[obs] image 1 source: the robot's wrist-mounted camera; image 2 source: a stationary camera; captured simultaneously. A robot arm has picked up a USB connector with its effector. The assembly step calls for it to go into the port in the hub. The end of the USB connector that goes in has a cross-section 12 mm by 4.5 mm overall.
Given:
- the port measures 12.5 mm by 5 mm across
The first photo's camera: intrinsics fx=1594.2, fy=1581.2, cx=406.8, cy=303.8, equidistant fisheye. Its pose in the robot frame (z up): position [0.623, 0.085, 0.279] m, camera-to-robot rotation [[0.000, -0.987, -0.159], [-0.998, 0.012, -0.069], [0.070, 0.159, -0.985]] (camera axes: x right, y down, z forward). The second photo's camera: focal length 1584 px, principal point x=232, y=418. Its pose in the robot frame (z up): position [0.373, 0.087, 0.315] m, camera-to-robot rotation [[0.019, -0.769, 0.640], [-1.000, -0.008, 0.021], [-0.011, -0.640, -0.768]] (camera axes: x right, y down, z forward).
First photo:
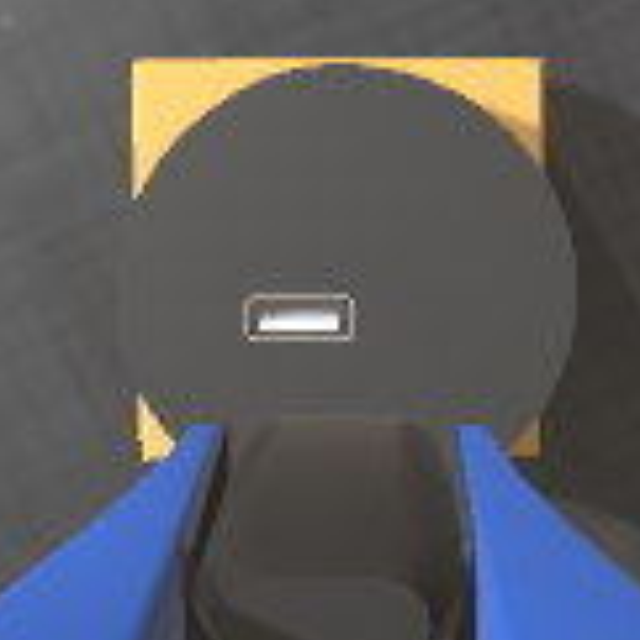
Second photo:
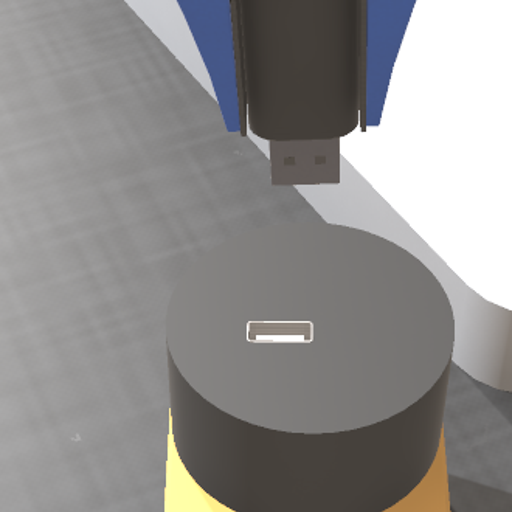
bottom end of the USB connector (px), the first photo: x=342, y=439
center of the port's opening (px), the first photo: x=299, y=318
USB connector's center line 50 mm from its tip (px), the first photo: x=327, y=611
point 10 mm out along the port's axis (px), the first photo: x=299, y=332
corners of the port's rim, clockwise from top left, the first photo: x=249, y=299, x=349, y=298, x=349, y=337, x=249, y=338
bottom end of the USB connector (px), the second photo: x=305, y=177
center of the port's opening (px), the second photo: x=279, y=331
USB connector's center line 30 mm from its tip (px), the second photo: x=300, y=35
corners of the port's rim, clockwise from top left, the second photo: x=248, y=322, x=310, y=322, x=311, y=341, x=248, y=340
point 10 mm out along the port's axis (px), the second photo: x=280, y=296
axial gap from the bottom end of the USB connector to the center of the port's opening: 44.7 mm
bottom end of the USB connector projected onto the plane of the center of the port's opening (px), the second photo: x=300, y=348
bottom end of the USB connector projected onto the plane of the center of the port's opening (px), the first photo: x=331, y=353

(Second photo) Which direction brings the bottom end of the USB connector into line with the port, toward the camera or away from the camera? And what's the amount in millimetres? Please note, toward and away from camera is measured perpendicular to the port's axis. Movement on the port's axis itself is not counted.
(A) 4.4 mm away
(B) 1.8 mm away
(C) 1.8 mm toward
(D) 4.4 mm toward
A

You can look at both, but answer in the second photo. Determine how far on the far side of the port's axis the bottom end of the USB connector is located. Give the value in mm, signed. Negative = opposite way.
-4.4

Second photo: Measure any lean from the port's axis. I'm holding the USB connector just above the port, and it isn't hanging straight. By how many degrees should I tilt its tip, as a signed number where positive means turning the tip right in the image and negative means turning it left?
-3°

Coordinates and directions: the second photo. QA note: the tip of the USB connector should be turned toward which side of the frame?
Left

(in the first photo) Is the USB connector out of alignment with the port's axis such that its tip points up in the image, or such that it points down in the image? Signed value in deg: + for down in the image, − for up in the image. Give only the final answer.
1

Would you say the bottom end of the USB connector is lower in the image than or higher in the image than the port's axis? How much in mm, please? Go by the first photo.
lower, 4.5 mm

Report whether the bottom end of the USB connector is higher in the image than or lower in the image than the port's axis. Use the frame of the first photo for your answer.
lower
